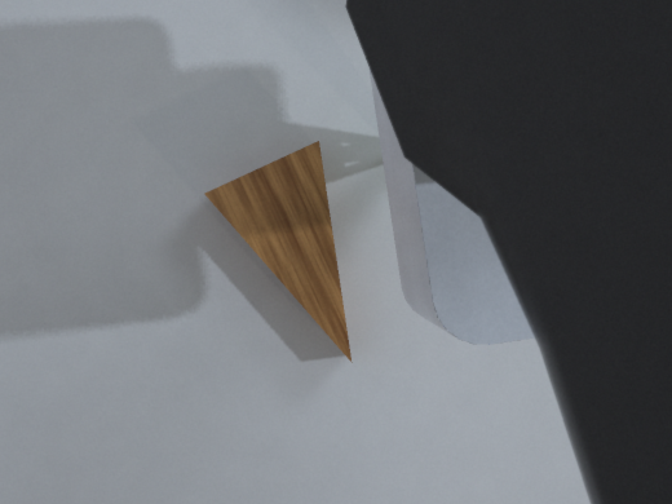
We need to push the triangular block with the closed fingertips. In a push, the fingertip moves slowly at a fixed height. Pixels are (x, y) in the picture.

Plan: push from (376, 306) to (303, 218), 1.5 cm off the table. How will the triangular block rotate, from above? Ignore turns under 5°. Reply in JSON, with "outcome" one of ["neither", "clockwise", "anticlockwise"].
{"outcome": "neither"}
